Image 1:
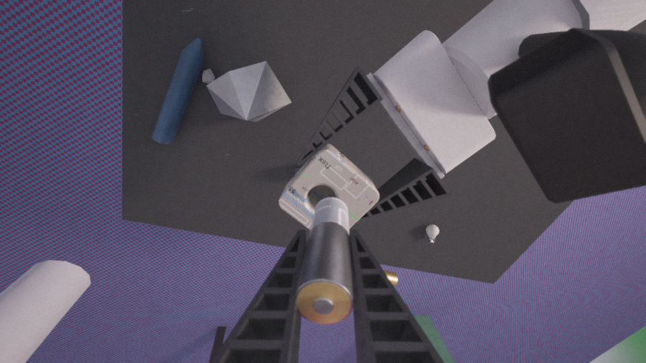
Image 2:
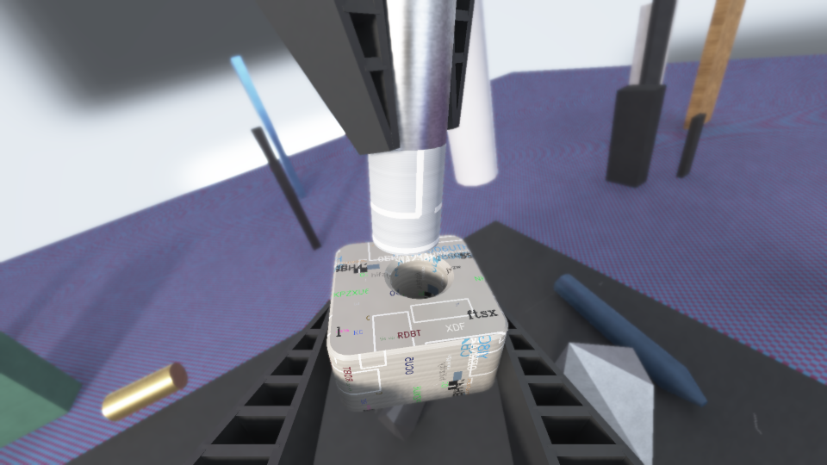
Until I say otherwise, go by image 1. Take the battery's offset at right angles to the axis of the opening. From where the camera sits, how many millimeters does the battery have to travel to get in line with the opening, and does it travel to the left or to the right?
6.8 mm, to the left
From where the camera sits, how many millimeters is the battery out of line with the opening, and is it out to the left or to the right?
6.8 mm, to the right
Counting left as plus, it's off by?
-6.8 mm
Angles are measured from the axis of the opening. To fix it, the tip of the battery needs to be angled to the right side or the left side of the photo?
It needs to be angled to the left side.
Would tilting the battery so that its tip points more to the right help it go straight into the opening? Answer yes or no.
no
